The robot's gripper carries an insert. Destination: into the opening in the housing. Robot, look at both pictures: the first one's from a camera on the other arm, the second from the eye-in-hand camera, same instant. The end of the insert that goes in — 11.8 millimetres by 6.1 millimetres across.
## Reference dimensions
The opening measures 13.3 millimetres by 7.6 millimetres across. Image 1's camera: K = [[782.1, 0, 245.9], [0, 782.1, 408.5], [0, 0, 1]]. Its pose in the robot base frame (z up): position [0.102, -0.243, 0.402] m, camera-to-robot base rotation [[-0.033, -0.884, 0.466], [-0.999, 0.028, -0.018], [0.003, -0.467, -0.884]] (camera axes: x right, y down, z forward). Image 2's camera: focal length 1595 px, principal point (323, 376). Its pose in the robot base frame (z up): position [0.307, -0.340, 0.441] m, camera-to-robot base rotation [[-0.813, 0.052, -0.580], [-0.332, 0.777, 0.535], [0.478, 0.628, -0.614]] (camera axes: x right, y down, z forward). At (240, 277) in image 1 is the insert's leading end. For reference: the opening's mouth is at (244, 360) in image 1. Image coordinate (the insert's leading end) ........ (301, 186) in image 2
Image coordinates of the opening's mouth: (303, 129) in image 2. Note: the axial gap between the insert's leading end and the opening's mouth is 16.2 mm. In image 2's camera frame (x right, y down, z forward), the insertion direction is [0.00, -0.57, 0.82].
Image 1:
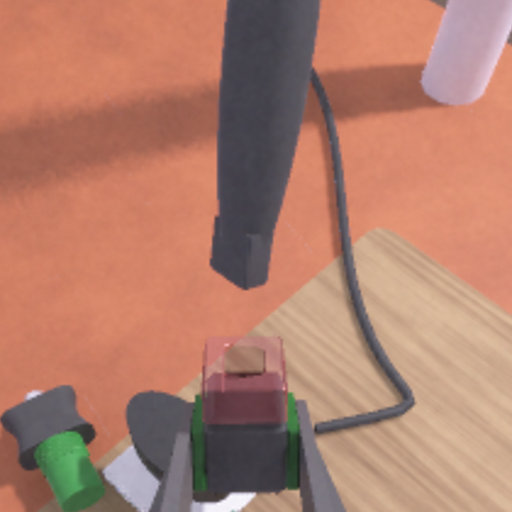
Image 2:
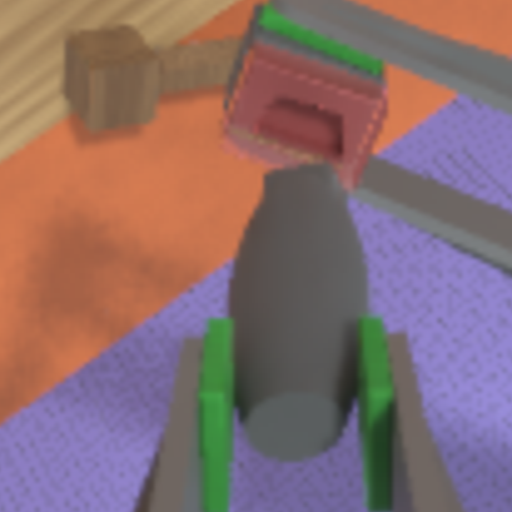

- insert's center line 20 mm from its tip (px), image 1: (254, 157)
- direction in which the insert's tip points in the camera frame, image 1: [-0.12, 0.87, 0.48]
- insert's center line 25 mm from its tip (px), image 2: (299, 256)
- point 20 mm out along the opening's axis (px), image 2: (301, 196)
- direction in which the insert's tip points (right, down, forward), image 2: [0.00, -0.44, 0.90]
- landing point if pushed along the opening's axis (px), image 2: (302, 132)
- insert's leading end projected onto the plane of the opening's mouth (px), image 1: (241, 360)

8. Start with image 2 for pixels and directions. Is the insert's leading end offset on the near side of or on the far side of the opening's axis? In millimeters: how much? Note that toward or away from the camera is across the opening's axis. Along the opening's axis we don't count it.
0 mm

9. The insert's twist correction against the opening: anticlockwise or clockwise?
The twist correction is clockwise.

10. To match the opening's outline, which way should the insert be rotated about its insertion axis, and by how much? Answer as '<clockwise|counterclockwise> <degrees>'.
clockwise 31

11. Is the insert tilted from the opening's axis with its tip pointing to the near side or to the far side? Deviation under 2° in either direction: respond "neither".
far side

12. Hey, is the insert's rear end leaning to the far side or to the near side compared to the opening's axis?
near side
